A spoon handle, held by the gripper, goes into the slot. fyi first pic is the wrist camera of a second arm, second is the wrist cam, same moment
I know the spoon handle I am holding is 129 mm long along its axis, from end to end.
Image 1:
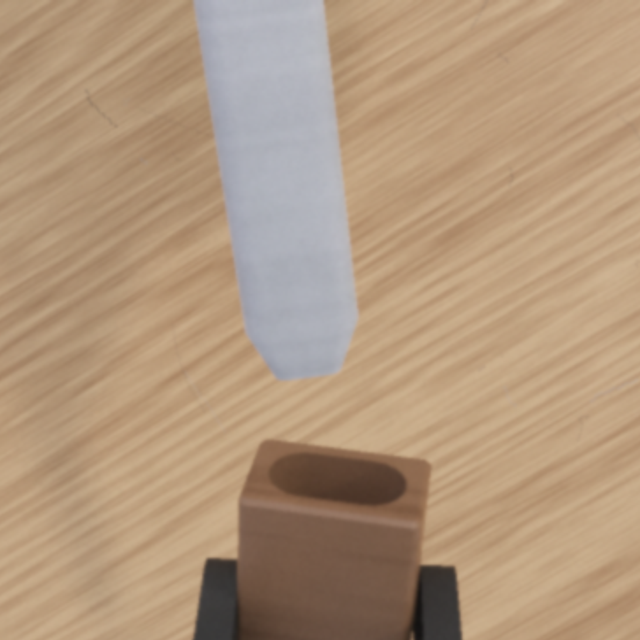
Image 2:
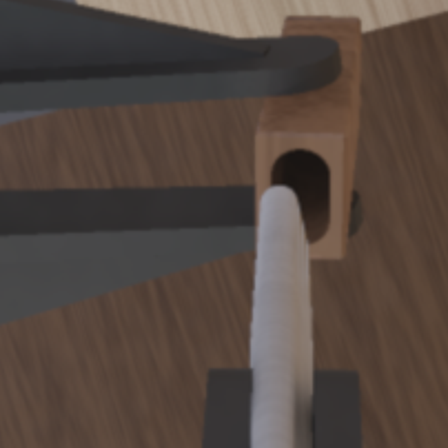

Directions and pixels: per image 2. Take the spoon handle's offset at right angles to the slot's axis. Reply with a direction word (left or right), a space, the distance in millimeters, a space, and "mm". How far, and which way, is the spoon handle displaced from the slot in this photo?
left 1 mm
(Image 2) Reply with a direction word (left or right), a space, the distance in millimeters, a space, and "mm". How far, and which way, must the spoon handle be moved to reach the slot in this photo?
right 1 mm
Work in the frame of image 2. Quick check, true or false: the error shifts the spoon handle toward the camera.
True
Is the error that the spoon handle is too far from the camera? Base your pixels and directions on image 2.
No
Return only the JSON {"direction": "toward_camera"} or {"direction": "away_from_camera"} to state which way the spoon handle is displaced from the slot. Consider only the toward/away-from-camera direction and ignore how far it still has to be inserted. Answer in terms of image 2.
{"direction": "toward_camera"}
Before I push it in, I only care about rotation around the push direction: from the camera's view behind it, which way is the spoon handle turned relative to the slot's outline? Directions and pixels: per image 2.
Counterclockwise
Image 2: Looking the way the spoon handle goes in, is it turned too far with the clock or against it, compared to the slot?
Against it
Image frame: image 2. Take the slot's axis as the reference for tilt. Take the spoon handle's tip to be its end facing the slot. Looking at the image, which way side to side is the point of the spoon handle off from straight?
Left
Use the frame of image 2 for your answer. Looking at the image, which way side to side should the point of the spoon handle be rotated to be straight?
Right
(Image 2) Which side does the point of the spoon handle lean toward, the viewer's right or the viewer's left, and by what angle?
The viewer's left, 2.8°
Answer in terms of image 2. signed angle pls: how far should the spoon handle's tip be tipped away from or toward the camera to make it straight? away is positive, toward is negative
-10.7°
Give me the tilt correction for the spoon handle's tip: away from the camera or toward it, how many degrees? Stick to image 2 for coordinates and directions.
Toward the camera, 10.7°
